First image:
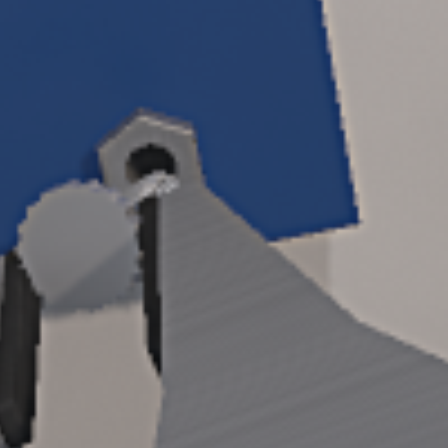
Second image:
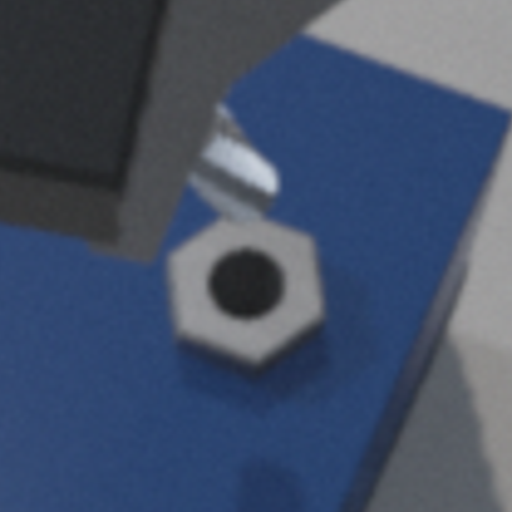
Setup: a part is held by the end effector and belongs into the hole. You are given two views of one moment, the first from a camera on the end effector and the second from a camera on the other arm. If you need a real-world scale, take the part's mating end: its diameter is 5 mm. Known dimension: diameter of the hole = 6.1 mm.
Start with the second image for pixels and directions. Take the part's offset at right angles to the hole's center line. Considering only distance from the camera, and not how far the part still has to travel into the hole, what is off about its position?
It is too far from the camera
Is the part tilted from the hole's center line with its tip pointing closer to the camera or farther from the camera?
Farther
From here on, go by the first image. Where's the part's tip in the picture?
(160, 194)
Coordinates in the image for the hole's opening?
(151, 169)
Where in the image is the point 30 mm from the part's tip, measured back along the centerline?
(83, 245)
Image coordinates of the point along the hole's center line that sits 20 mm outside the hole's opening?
(157, 231)
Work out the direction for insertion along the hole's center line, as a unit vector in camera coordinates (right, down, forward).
[0.00, -0.36, 0.93]
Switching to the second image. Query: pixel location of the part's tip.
(244, 192)
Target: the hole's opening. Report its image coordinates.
(246, 284)
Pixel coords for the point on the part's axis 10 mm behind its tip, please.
(212, 153)
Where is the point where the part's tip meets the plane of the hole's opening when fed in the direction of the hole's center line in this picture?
(231, 265)
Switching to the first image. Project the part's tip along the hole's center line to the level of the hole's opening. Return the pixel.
(156, 154)
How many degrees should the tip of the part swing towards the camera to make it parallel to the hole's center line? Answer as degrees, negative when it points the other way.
12
